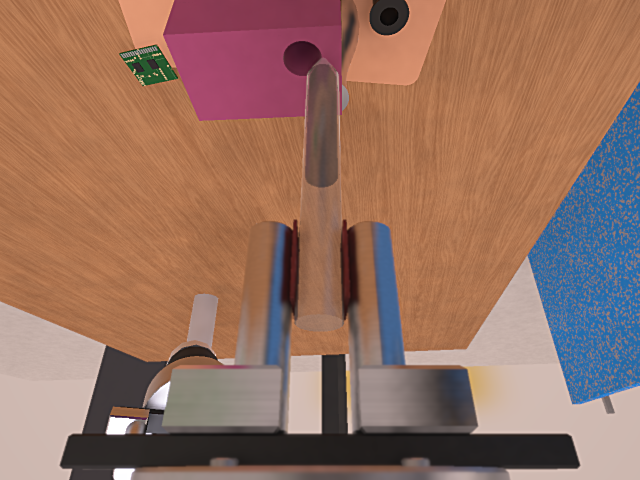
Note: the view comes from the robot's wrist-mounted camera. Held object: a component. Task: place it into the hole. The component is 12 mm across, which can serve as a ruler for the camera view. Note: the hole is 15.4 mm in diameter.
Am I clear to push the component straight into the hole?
Not yet. Swing the component's tail end 2.4 degrees farther from the camera, pivoting on its tip. Shift the component 8 mm left. Then guide it straight in.
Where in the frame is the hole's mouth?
(302, 59)
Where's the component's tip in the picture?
(323, 61)
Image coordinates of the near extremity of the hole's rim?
(302, 40)
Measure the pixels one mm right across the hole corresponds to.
2.6
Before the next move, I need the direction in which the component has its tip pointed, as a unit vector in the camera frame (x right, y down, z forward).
[0.01, -0.85, 0.53]
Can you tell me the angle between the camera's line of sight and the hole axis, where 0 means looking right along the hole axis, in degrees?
35.2
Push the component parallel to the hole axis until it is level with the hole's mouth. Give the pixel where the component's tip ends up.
(323, 57)
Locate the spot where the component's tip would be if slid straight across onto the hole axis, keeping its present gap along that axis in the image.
(302, 63)
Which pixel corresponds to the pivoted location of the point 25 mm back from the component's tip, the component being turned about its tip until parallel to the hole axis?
(323, 106)
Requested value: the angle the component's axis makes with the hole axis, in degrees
2.5
